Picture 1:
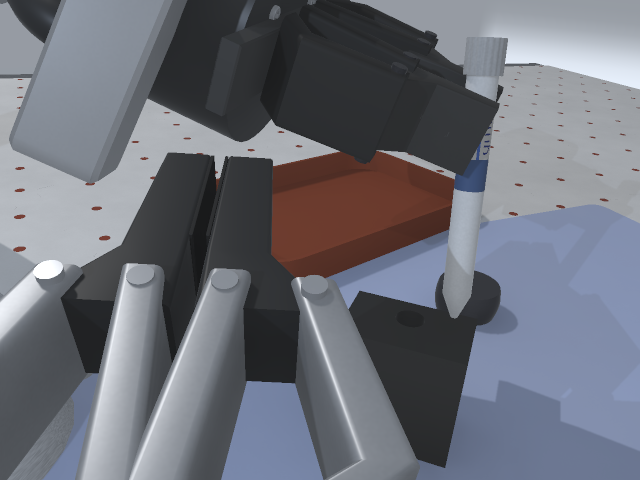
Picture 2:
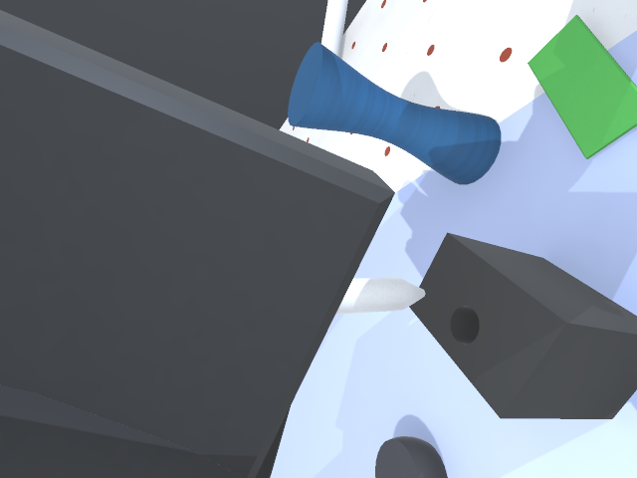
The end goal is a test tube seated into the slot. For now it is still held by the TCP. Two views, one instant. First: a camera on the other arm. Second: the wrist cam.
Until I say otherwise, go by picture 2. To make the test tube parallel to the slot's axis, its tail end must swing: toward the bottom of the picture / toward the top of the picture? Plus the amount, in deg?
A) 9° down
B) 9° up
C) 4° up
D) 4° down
B

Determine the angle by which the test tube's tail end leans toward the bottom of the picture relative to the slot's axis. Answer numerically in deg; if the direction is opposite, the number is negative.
9

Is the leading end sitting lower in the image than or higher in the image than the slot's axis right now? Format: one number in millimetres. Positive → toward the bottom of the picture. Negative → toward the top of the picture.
-7

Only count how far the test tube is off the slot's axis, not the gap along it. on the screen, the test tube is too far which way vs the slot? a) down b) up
b

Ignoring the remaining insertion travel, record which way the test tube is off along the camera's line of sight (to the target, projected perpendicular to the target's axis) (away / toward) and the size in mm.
Away, 13 mm
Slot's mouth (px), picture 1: (410, 318)
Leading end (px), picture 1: (453, 316)
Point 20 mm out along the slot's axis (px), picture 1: (417, 271)
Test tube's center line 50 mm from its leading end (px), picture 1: (470, 179)
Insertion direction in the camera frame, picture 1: [-0.06, 0.89, 0.45]
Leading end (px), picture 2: (422, 293)
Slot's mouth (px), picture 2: (464, 324)
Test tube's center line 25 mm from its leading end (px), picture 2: (353, 295)
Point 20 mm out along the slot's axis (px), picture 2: (408, 317)
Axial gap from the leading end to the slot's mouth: 5 mm
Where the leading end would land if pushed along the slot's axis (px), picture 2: (435, 295)
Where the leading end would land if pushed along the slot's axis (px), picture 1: (451, 328)

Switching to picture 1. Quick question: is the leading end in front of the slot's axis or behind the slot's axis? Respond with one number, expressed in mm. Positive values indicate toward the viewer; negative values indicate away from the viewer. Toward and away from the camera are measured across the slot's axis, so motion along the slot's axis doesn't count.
1

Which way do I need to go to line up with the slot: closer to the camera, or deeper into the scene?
Deeper into the scene.
